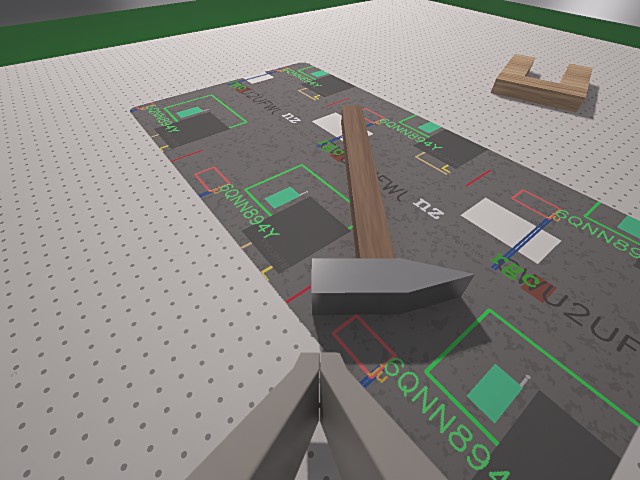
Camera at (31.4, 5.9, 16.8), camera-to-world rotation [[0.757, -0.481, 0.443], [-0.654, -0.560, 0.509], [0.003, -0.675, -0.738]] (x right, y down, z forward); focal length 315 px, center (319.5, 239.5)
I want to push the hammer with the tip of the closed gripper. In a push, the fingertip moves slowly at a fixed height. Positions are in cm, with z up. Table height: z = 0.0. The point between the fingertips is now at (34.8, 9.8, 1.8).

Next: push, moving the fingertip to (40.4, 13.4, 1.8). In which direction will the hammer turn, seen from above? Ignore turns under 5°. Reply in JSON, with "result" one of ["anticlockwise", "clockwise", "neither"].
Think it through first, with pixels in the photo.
The push goes from (319, 376) to (351, 266).
In the photo, it goes mostly up.
The center of mass is at (372, 265). Projected to the push's height, it's at (373, 258).
The push's line passes left of the center of mass.
Pushing up, left of the center of mass, turns it clockwise.
Answer: {"result": "clockwise"}

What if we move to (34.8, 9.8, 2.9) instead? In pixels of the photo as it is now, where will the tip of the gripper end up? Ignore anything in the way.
(319, 367)
